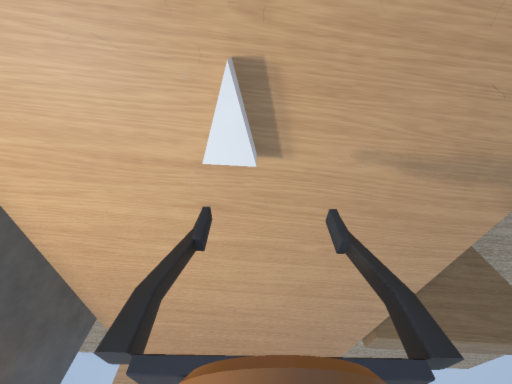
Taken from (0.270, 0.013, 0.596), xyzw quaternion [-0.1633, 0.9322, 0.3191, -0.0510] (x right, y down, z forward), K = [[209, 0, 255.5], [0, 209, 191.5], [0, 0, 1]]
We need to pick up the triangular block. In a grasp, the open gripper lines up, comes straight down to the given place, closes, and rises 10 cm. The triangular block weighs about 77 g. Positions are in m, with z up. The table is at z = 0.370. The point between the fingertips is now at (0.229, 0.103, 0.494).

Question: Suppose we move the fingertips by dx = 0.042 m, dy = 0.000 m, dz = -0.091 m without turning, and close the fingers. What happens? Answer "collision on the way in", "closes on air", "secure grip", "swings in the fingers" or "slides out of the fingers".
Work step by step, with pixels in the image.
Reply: Open fingertips: (186, 137) and (266, 139)
Their height above the table: 0.033 m
Way in: clear.
Between the pads: nothing. They close 0.003 m short of it.
Answer: closes on air

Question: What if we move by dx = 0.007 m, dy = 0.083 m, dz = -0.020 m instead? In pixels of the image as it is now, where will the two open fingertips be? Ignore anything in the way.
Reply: (189, 255) and (269, 256)

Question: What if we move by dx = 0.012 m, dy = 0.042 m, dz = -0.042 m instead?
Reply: (197, 209) and (280, 210)

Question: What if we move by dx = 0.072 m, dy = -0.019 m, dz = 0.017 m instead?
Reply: (70, 173) and (229, 176)

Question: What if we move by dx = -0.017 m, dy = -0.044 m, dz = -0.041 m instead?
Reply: (258, 137) and (365, 139)

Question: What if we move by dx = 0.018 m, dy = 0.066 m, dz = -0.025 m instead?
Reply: (182, 237) and (265, 238)

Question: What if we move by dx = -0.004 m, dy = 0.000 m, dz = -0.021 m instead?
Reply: (221, 194) and (324, 197)

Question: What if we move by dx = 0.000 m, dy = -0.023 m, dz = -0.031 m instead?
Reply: (225, 161) and (332, 164)

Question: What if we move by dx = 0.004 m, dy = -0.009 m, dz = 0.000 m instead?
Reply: (208, 201) and (328, 203)
